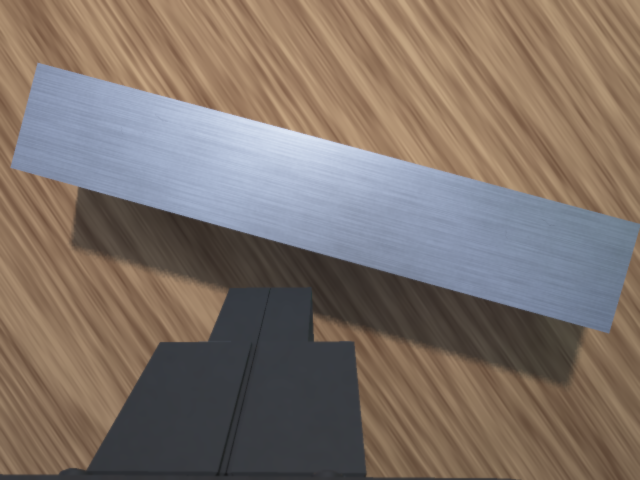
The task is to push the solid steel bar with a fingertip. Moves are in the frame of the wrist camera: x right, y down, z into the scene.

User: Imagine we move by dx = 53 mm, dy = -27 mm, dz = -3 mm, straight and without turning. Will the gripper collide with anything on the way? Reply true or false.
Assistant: true

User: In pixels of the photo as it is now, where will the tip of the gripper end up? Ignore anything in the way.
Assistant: (445, 228)

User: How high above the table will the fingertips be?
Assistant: 22 mm

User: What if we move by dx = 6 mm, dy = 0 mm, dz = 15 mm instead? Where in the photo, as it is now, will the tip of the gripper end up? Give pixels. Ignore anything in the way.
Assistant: (297, 303)

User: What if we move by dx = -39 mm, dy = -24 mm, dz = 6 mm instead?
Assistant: (160, 235)
